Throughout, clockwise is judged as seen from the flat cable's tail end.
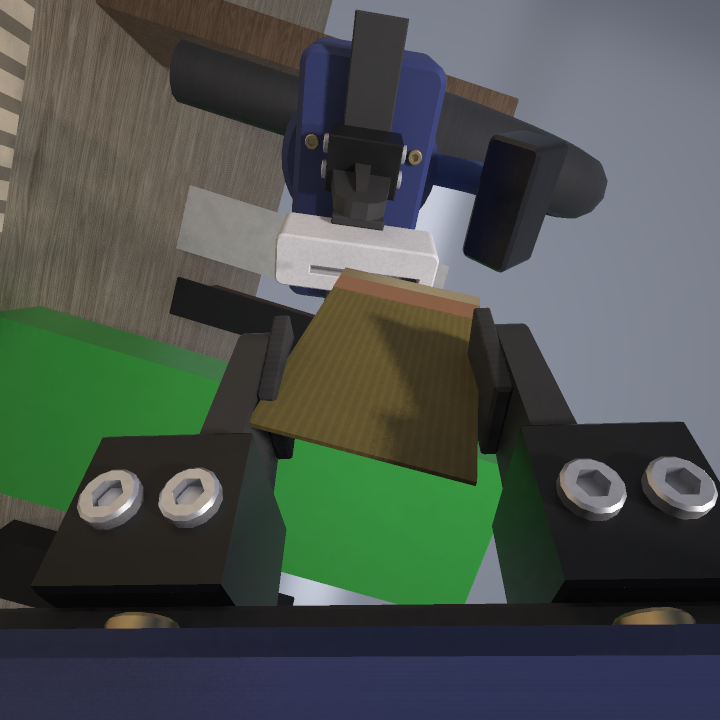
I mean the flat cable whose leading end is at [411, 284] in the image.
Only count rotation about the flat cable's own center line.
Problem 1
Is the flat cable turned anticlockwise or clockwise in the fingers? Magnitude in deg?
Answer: 11° clockwise
